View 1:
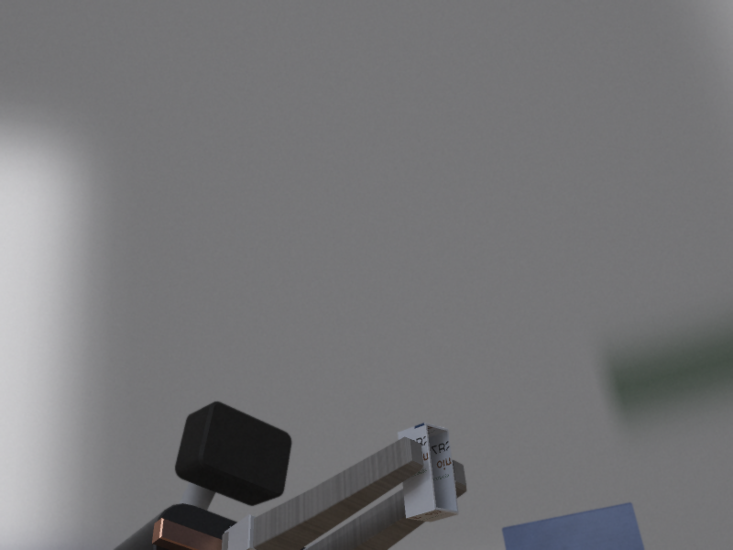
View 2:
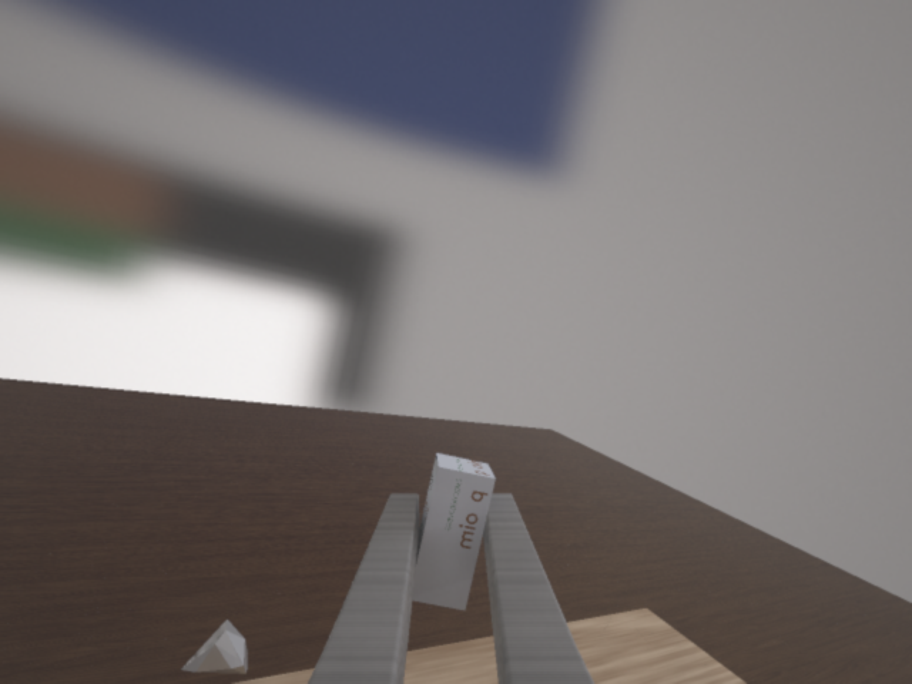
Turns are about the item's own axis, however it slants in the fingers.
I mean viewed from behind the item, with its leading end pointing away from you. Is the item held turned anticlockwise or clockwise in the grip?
clockwise
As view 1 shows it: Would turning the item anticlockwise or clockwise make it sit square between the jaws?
clockwise
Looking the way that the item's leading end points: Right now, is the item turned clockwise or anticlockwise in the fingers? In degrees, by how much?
clockwise, 12.9°
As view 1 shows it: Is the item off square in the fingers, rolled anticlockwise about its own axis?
yes
